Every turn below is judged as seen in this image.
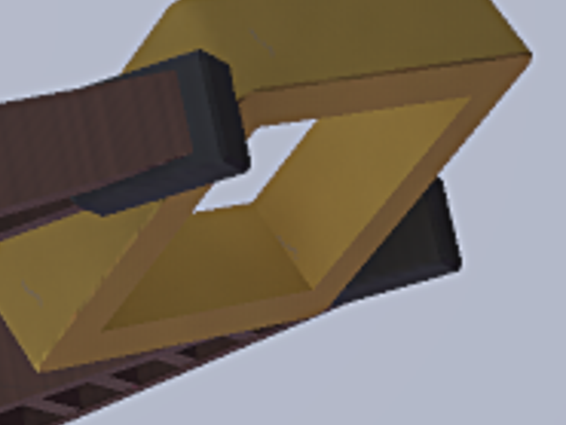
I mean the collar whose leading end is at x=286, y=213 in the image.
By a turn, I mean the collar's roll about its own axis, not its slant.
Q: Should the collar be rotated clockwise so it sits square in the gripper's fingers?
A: Yes
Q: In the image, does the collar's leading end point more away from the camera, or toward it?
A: Toward
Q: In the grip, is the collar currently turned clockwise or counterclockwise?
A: Counterclockwise
